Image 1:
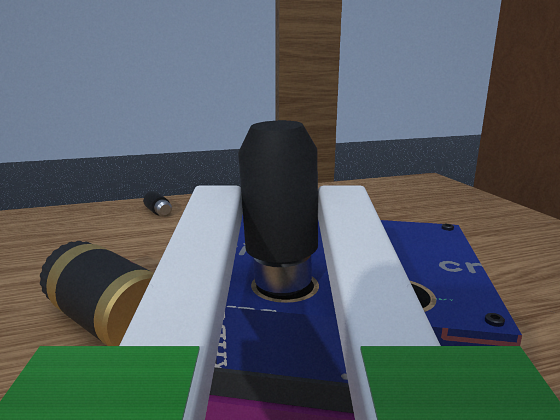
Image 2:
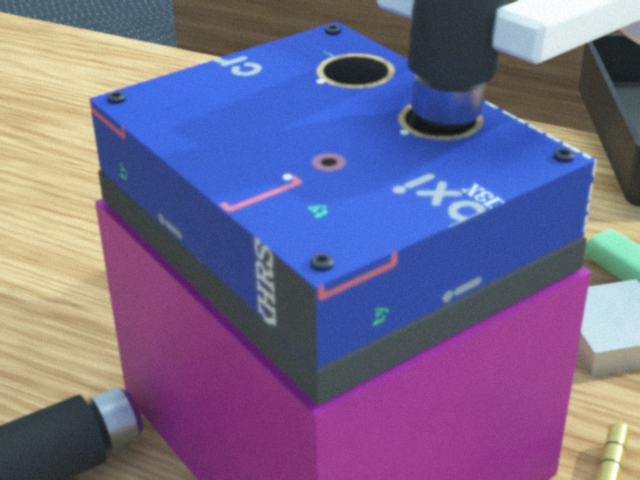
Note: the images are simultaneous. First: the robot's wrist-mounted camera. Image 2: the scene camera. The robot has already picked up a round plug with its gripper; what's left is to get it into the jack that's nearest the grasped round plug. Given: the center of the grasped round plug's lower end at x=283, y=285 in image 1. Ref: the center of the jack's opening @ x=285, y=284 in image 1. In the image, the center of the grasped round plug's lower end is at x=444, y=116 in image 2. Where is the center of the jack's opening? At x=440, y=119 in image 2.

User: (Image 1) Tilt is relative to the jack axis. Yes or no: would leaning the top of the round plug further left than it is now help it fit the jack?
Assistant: no

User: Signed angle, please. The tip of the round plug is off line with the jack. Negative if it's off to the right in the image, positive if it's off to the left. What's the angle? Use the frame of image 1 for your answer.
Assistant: -3°
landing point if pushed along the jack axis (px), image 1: x=283, y=286
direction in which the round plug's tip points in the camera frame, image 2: [-0.05, 0.82, 0.57]

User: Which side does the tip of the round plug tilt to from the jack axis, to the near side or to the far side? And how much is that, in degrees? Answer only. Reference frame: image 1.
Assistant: 3 deg to the far side

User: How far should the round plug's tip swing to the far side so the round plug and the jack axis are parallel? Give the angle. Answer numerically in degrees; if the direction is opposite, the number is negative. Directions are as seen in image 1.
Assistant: -3

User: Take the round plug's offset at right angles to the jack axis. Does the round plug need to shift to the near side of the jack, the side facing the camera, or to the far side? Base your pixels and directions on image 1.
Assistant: far
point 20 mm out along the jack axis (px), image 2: x=444, y=46
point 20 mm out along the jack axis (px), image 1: x=285, y=226
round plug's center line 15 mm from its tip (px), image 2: x=452, y=62
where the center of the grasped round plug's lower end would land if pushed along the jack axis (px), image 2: x=444, y=118
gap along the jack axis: 0.5 mm
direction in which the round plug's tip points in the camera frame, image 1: [0.04, 0.93, 0.37]
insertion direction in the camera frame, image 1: [0.00, 0.95, 0.33]
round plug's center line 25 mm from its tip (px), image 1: x=280, y=211

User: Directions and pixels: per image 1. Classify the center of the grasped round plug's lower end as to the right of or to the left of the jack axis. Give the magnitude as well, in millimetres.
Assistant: 0.5 mm left
